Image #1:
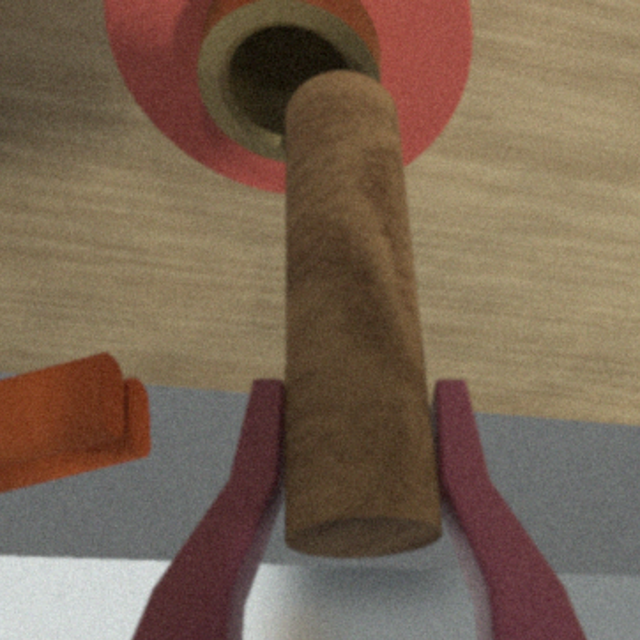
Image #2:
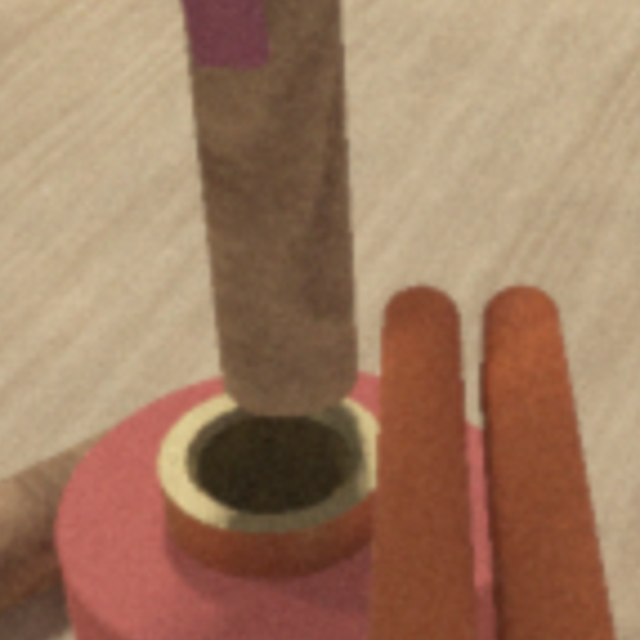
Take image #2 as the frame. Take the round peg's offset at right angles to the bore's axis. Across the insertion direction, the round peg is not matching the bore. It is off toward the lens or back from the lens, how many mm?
Back from the lens, 9 mm.
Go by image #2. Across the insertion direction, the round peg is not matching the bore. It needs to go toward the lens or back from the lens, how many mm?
Toward the lens, 9 mm.
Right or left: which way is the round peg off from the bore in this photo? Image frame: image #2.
It's off to the right.
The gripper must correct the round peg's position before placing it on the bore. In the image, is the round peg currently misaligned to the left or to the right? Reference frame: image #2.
To the right
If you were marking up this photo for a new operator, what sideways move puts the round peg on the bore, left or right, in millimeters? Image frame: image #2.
Left, 3 mm
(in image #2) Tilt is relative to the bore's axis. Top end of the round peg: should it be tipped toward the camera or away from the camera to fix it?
toward
